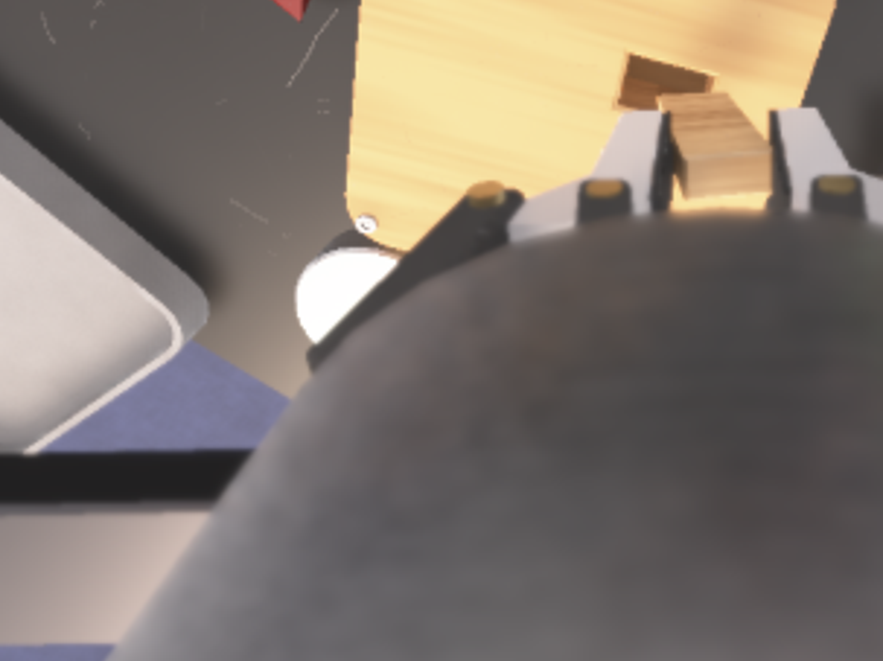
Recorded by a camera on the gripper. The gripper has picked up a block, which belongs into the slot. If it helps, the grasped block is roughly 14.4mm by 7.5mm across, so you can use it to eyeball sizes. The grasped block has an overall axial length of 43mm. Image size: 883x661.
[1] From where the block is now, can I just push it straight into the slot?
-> Not yet. Tilt the block's back end 8° left and 9° away from the camera, pivoting on its tip. Twist it 17° clockwise, as seen from its back end. Move the block 6.0 mm left. Then slide it straight in.
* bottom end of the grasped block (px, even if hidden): (692, 110)
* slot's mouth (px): (665, 92)
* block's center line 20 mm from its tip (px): (706, 136)
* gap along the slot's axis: 6.7 mm
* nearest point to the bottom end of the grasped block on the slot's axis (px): (663, 103)
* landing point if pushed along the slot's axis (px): (692, 98)
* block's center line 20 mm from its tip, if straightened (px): (689, 149)
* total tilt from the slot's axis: 12°
